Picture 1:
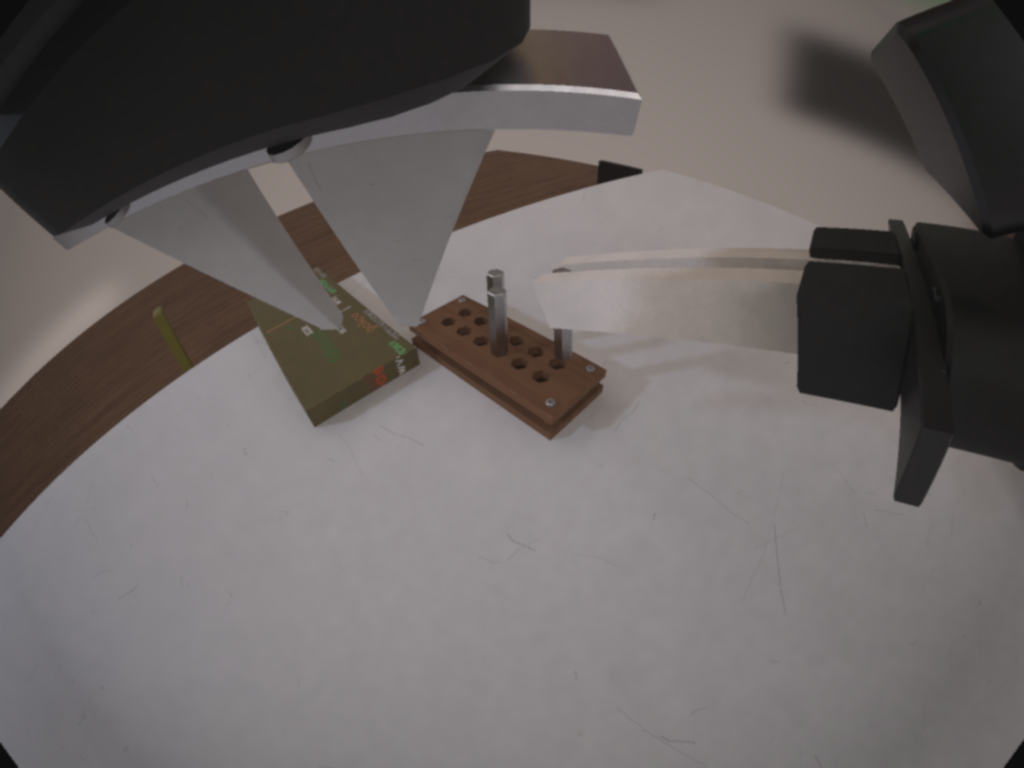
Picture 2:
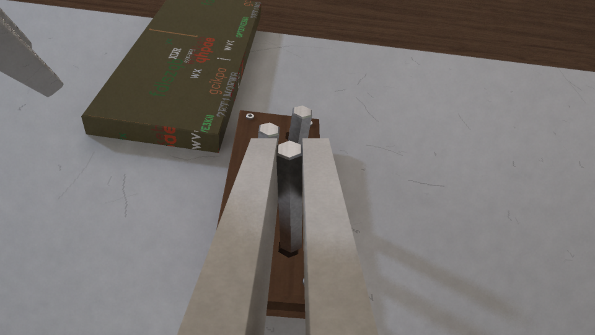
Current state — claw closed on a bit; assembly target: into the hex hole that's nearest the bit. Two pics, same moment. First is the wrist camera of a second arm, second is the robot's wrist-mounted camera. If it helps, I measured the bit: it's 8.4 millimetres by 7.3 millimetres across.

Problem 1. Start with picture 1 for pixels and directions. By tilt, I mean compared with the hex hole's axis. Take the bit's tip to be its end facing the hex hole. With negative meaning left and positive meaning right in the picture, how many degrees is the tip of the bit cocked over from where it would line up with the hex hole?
4°

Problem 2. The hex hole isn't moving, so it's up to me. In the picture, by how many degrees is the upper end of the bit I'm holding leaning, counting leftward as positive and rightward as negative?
4°

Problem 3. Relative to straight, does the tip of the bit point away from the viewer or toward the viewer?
away

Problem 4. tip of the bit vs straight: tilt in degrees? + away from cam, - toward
+6°

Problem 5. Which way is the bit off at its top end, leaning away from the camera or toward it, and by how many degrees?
Toward the camera, 6°

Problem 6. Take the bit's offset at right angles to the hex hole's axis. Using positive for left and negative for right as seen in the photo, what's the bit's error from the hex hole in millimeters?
-2 mm

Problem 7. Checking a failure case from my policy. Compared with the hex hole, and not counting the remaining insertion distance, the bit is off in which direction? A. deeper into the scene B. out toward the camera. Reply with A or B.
B
